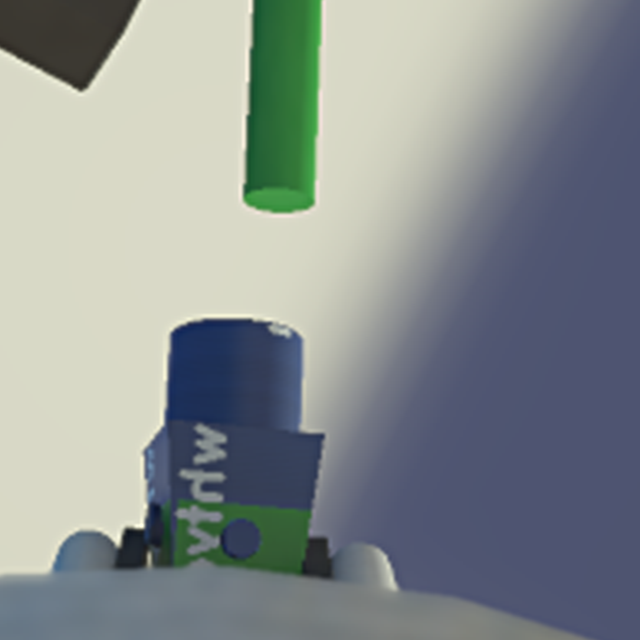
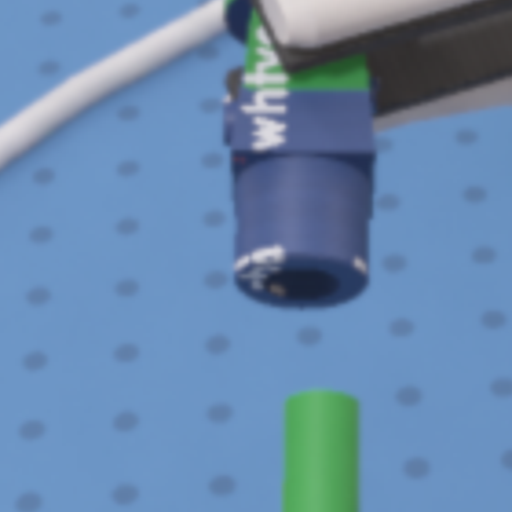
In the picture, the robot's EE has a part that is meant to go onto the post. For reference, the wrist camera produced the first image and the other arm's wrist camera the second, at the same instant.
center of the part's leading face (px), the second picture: (301, 284)
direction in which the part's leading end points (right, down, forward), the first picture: [0.05, -0.95, 0.31]
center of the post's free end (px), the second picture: (322, 403)

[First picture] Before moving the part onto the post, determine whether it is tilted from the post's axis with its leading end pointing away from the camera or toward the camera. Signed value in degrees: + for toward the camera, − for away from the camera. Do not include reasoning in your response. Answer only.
0
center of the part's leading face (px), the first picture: (236, 335)
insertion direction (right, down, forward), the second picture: [-0.02, 0.92, -0.39]

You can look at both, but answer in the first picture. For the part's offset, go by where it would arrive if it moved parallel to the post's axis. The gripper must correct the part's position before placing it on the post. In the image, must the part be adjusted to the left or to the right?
To the right
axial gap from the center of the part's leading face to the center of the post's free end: 12.6 mm
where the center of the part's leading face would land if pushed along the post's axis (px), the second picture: (298, 415)
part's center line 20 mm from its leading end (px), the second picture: (305, 89)
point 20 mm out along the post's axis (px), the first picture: (270, 412)
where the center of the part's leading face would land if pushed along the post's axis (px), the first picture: (243, 204)
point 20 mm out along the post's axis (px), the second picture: (325, 196)
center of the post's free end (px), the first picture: (279, 201)

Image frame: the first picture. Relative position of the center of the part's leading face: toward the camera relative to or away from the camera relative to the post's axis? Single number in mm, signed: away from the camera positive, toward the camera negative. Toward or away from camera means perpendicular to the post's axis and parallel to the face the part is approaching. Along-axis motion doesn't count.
1.5
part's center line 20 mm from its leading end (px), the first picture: (226, 555)
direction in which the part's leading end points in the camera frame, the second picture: [-0.02, 0.92, -0.39]

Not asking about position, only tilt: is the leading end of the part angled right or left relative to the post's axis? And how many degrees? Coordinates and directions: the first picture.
0°
